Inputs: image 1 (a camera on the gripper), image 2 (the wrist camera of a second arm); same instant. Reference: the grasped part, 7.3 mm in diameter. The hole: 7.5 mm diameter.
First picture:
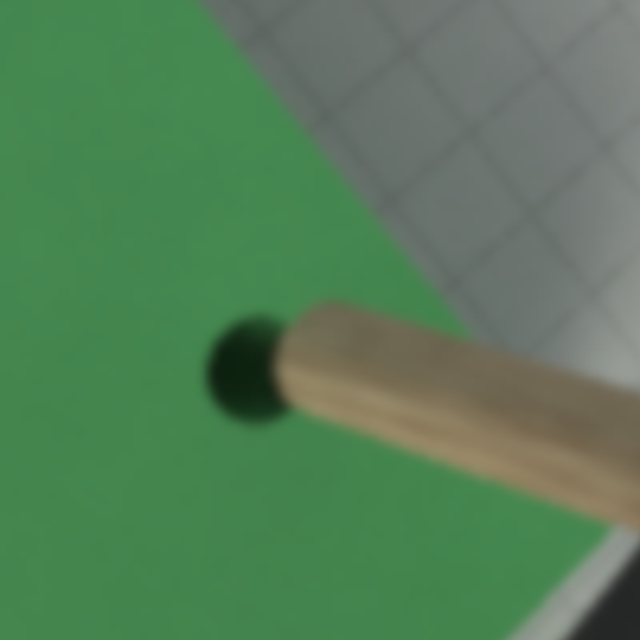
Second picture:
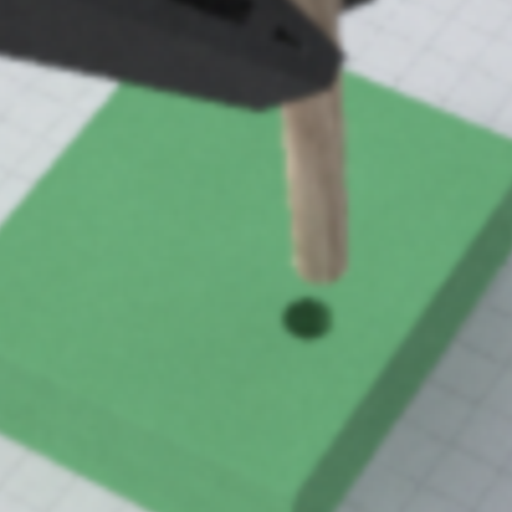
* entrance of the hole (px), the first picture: [258, 369]
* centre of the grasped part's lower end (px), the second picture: [322, 261]
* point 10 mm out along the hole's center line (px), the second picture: [312, 273]
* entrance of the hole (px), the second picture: [308, 318]
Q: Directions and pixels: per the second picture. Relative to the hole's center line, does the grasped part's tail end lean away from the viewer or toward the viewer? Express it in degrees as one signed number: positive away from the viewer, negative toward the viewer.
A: -13
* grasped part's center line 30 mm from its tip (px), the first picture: [587, 443]
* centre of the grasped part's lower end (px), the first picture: [327, 357]
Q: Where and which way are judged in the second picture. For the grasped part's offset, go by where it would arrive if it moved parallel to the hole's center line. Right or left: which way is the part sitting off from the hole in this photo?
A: right
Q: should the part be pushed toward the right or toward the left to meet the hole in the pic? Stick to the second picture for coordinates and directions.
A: toward the left
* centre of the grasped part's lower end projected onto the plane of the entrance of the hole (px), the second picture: [317, 319]
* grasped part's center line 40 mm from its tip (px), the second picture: [313, 111]
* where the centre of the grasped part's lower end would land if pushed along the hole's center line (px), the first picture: [266, 354]
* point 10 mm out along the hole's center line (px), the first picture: [304, 373]
